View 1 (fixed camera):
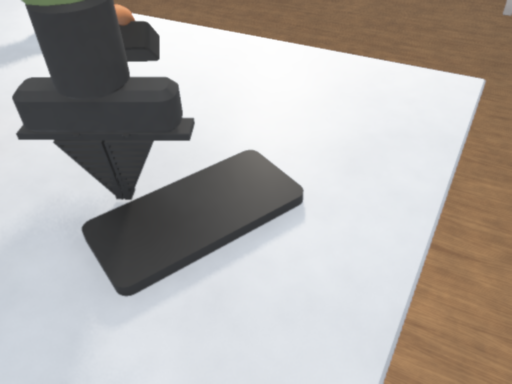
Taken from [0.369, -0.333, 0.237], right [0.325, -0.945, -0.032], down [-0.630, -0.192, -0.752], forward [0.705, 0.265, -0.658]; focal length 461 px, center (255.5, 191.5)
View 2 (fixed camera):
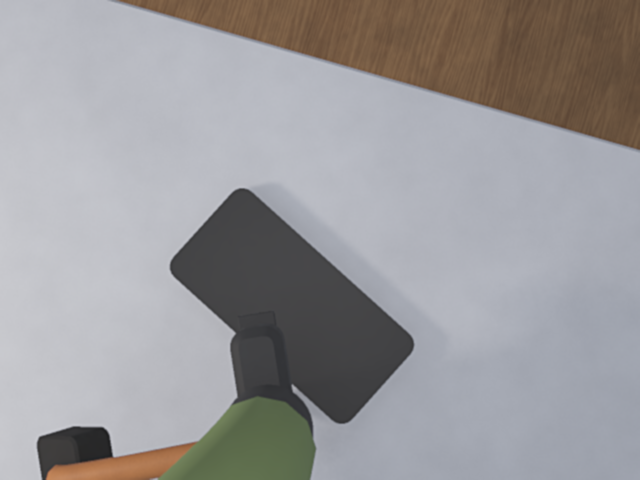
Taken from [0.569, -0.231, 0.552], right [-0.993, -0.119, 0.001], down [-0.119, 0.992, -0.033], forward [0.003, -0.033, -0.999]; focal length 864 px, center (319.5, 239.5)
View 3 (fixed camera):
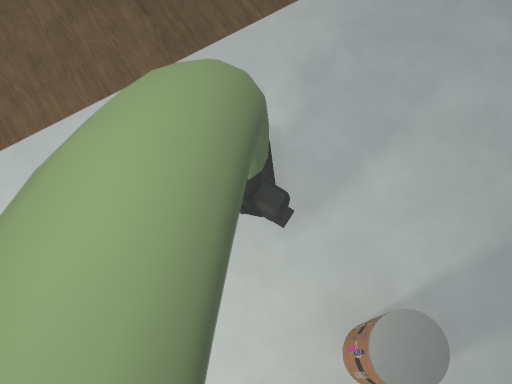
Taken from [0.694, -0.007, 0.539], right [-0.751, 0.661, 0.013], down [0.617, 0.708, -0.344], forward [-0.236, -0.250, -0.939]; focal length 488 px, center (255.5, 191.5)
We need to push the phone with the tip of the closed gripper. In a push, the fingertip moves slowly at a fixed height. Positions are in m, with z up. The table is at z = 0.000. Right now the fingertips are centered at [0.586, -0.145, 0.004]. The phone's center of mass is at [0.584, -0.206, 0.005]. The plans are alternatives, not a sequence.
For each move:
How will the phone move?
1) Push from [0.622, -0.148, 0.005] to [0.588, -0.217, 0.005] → It slides, and turns clockwise by about 25° (seen from above).
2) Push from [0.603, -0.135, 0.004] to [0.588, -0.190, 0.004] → It slides along with almost no turn.
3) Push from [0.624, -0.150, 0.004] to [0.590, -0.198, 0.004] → It slides along with almost no turn.
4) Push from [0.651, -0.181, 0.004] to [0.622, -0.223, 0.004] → It slides, and turns clockwise by about 20° (seen from above).
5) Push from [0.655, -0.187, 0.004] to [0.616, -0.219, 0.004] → It slides, and turns clockwise by about 20° (seen from above).
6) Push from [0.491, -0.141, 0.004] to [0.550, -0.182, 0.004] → It slides along with almost no turn.
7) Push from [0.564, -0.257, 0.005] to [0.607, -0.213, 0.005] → It slides, and turns counterclockwise by about 30° (seen from above).
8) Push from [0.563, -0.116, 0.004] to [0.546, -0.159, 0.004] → It slides, and turns counterclockwise by about 15° (seen from above).
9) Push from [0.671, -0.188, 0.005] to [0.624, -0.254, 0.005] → It slides, and turns clockwise by about 30° (seen from above).
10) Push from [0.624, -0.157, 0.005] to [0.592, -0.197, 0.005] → It slides along with almost no turn.
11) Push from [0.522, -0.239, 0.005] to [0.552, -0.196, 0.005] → It slides, and turns clockwise by about 20° (seen from above).
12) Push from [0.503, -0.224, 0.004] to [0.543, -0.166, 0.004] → It slides, and turns clockwise by about 30° (seen from above).
